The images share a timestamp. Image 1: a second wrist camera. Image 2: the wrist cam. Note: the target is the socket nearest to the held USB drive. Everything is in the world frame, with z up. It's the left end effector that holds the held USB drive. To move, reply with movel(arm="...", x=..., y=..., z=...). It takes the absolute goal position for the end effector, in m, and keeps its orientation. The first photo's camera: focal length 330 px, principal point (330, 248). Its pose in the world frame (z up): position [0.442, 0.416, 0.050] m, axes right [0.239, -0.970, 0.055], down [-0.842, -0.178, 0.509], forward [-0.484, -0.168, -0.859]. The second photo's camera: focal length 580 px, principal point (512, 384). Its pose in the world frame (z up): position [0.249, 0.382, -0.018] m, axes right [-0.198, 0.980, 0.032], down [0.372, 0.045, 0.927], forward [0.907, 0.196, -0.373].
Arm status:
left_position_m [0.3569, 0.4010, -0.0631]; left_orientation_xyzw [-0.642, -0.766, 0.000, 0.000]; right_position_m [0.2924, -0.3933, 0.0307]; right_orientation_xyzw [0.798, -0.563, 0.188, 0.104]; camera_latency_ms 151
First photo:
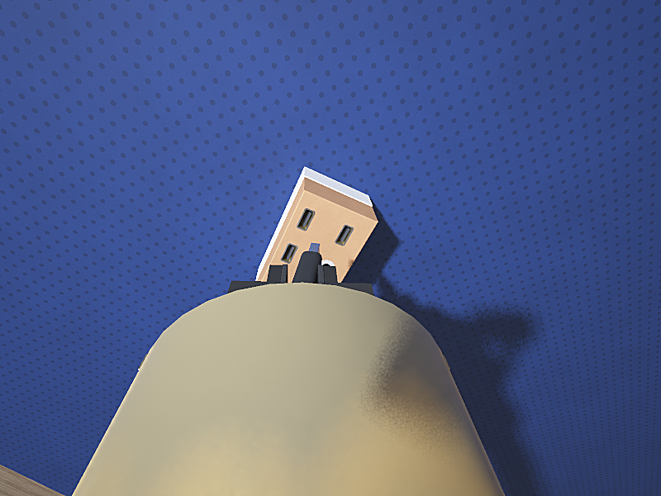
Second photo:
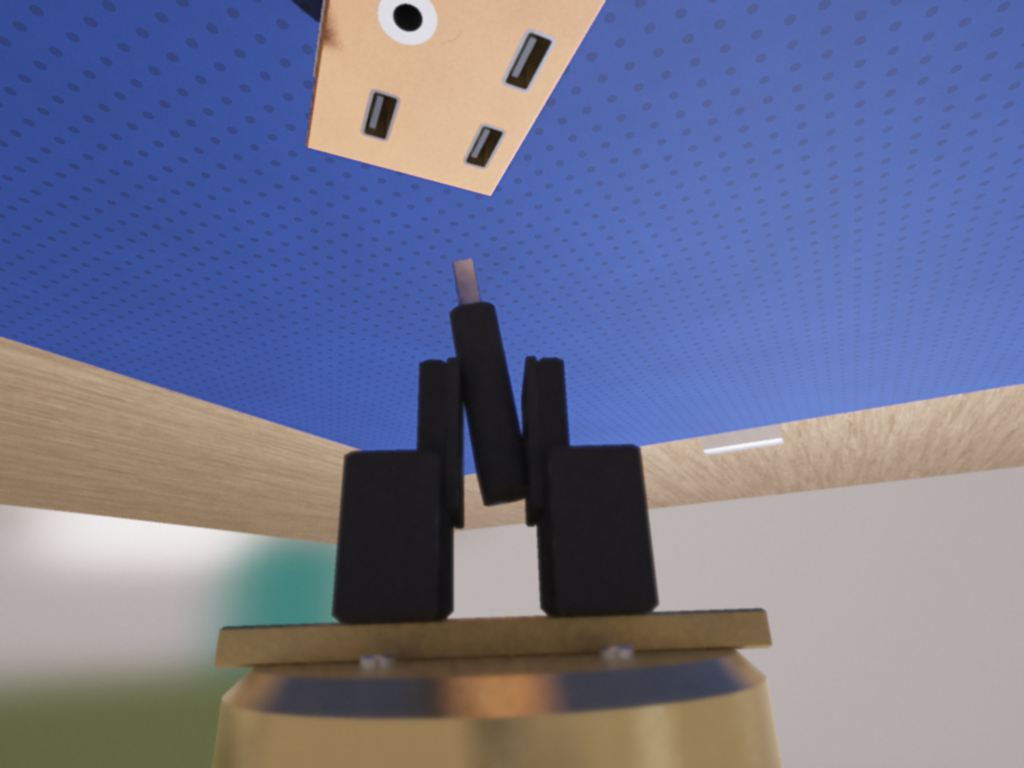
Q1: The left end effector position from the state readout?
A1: [0.3569, 0.4010, -0.0631]

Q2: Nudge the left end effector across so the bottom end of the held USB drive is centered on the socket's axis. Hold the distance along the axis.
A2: movel(arm="left", x=0.3565, y=0.4059, z=-0.0631)

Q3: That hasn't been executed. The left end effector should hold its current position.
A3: movel(arm="left", x=0.3569, y=0.4010, z=-0.0631)

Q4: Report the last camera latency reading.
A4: 151 ms
